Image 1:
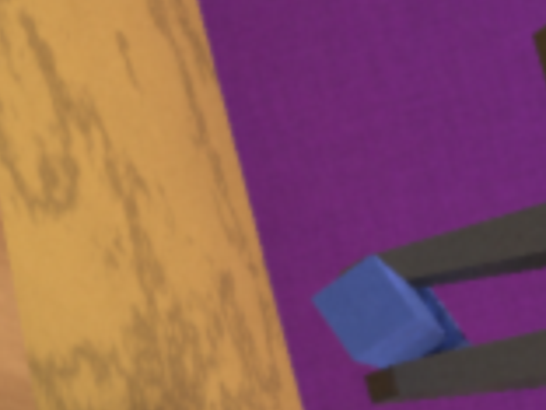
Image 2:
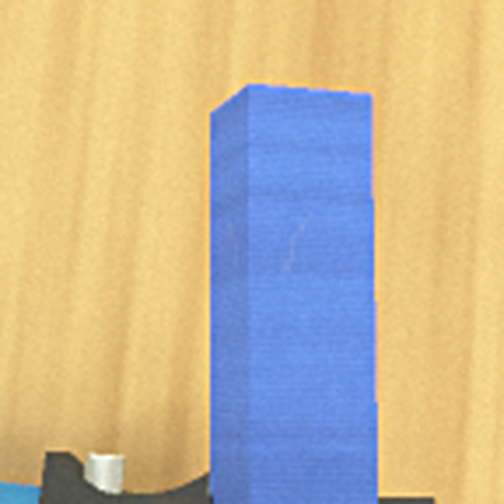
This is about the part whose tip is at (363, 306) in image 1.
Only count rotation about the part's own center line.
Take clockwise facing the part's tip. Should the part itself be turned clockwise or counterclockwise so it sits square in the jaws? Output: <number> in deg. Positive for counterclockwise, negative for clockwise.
-20
